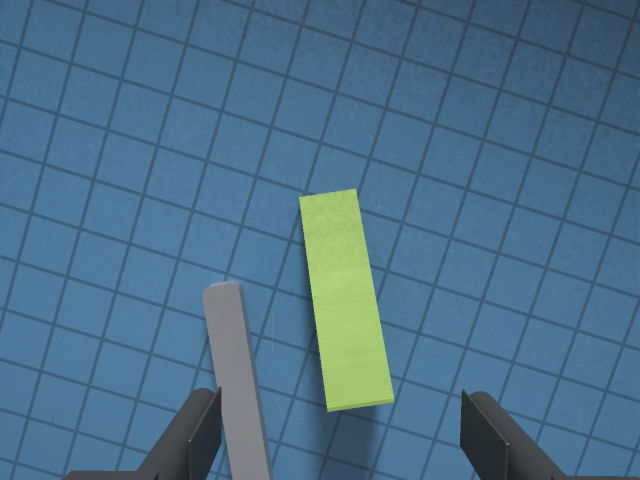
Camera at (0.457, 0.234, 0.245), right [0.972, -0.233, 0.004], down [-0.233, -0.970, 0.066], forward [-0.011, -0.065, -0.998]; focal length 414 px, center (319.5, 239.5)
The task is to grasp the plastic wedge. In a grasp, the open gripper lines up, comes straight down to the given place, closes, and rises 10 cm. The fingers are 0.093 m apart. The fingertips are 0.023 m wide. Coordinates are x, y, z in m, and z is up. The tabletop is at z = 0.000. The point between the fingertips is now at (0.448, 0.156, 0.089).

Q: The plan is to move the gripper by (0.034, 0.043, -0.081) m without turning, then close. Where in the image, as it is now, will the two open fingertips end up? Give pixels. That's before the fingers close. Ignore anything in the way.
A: (293, 262) and (455, 264)

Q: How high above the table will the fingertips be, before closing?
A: 0.008 m

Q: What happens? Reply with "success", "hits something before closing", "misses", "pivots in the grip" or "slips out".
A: success

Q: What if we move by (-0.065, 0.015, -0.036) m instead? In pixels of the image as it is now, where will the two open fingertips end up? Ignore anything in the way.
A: (98, 378) and (294, 380)

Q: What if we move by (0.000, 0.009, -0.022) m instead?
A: (228, 372) and (439, 374)

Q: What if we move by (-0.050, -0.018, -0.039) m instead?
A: (150, 433) and (341, 435)

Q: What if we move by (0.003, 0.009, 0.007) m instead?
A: (217, 400) and (469, 403)

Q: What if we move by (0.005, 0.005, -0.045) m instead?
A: (250, 358) and (437, 360)

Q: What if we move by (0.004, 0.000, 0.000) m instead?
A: (232, 412) and (471, 414)
